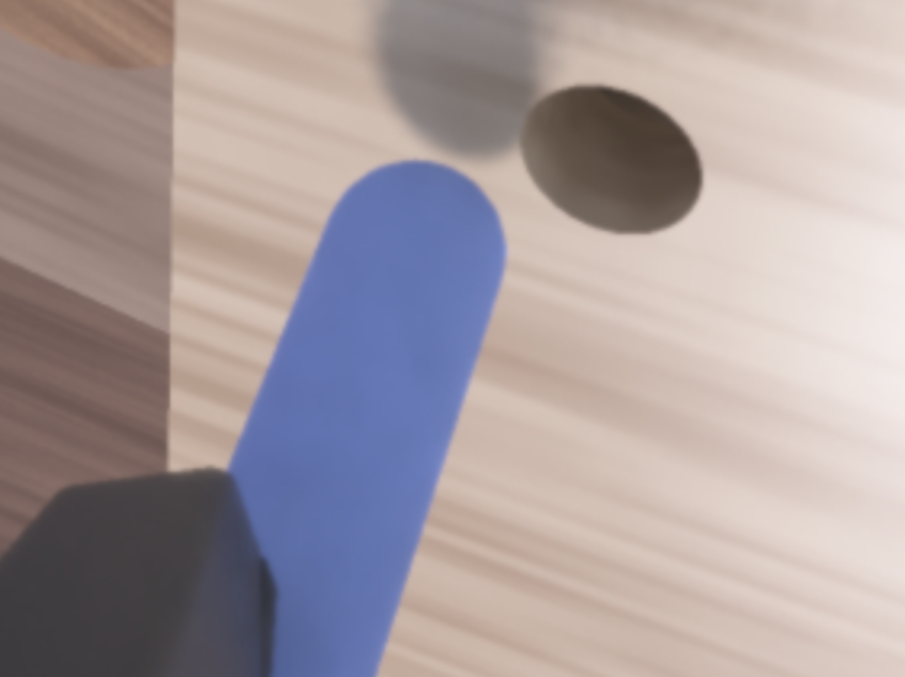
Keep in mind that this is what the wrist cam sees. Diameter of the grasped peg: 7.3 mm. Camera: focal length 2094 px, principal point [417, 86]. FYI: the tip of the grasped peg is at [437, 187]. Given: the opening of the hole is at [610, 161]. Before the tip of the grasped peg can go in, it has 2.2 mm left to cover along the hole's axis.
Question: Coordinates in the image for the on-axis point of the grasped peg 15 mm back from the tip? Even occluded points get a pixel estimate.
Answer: [328, 489]
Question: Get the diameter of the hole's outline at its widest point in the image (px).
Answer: 191
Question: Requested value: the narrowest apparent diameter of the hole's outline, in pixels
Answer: 139
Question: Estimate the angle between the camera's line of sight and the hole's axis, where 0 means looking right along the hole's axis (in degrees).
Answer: 43
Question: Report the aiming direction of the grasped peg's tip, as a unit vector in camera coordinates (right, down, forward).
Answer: [0.27, -0.68, 0.68]
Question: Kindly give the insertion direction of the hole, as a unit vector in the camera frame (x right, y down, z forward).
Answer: [0.36, -0.59, 0.72]
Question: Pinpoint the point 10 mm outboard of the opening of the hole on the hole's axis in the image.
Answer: [529, 330]
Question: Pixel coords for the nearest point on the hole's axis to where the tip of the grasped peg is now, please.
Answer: [594, 195]
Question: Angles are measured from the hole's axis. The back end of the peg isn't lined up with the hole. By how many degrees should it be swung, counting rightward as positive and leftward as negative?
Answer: -7°
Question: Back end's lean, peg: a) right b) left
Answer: a
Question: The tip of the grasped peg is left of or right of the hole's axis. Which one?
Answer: Left
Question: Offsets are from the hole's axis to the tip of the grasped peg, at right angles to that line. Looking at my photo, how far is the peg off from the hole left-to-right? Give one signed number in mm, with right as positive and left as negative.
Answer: -5.6 mm
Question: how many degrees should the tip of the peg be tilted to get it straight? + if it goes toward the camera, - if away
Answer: -4°
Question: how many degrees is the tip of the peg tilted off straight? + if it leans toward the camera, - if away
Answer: +4°
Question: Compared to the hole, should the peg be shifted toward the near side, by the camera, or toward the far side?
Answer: Toward the near side, 3.6 mm.
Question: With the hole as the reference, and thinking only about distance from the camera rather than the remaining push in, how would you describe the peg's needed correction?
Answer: Closer to the camera
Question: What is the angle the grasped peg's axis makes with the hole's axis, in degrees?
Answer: 8
